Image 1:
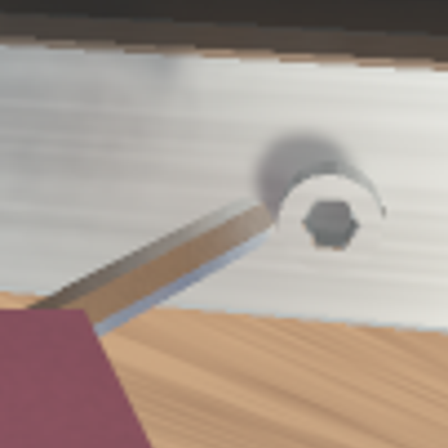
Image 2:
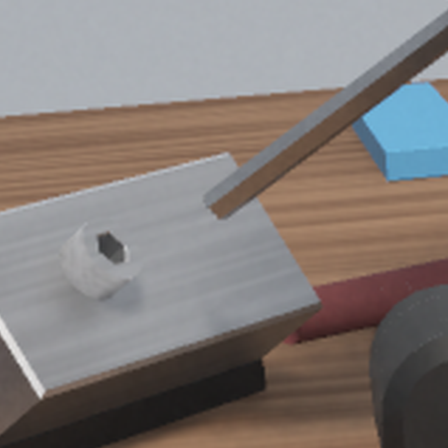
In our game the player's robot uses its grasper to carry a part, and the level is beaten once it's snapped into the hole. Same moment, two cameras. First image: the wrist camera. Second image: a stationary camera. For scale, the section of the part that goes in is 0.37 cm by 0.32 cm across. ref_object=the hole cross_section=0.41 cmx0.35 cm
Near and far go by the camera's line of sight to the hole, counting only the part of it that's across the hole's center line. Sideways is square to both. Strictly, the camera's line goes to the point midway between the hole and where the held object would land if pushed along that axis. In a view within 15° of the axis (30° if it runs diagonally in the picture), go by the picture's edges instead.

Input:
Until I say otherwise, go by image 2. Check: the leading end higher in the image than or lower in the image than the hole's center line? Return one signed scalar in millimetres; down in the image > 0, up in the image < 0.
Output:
4
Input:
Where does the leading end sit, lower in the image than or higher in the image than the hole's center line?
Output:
Lower
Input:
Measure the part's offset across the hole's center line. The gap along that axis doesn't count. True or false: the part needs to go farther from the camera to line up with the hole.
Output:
False
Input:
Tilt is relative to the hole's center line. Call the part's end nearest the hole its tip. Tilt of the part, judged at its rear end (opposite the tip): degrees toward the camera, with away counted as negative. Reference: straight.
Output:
-22°
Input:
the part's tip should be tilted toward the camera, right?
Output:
no
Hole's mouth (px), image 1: (330, 224)
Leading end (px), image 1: (253, 220)
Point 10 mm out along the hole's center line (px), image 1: (326, 259)
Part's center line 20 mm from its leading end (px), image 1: (118, 292)
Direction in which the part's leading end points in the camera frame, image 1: [0.62, -0.12, 0.78]
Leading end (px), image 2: (212, 208)
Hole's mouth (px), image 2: (113, 247)
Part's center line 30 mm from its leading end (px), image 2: (426, 46)
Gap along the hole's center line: 11 mm
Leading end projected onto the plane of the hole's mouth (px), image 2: (156, 258)
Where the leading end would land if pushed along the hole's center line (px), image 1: (262, 186)
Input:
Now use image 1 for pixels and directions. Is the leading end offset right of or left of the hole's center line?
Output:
Left
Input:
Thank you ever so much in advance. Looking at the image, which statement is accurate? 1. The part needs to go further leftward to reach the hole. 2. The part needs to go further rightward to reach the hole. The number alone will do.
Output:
2
